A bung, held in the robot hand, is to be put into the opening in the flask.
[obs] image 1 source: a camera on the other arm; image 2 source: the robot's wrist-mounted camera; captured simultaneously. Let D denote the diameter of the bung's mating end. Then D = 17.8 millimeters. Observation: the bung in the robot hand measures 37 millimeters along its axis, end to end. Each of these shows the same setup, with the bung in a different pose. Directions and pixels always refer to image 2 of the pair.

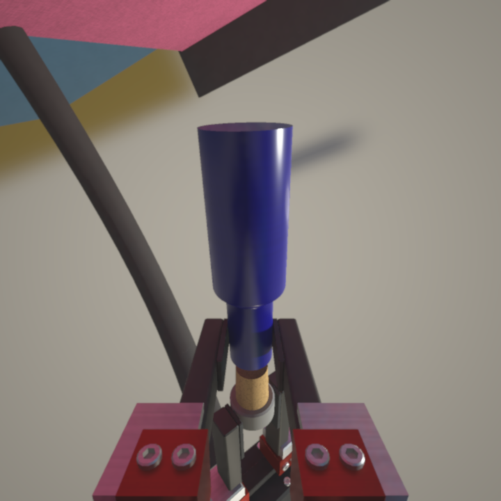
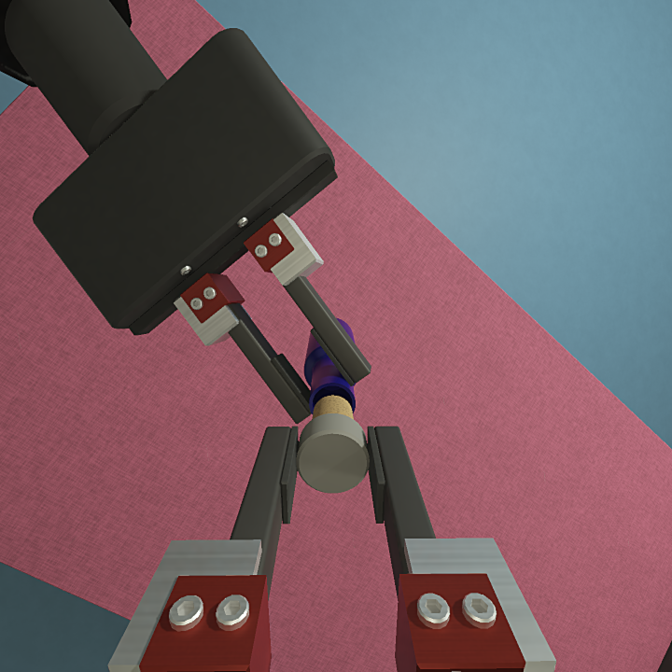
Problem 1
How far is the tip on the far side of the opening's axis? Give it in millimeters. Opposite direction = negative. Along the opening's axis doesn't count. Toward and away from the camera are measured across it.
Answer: 0
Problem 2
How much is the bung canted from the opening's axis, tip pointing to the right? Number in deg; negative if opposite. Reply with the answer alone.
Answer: 0
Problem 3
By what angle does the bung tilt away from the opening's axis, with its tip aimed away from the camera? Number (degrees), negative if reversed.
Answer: 0
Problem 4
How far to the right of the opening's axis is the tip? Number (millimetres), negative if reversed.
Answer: 0
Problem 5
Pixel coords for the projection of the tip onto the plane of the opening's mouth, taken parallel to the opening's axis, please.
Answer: (332, 404)

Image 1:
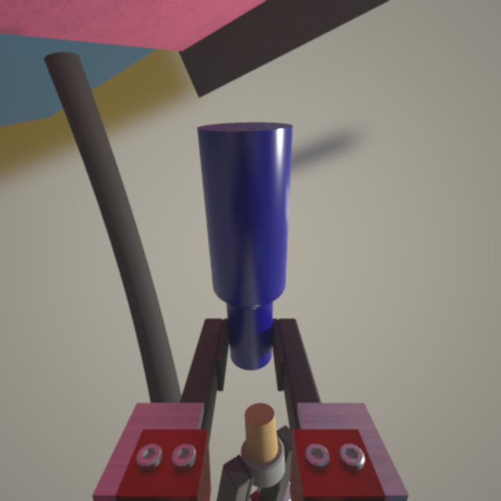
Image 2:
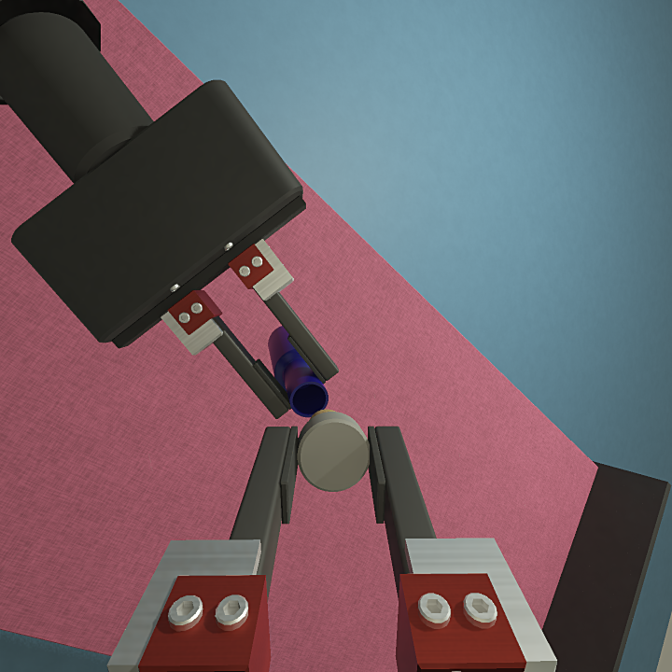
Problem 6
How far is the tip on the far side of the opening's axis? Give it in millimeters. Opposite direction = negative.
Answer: -5
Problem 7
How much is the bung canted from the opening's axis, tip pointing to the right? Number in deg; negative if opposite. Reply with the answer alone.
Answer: 2
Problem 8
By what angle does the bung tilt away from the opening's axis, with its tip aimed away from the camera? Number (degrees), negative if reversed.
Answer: 16
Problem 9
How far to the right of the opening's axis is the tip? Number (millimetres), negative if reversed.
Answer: 2
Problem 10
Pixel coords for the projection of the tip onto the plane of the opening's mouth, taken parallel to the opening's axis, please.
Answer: (310, 389)
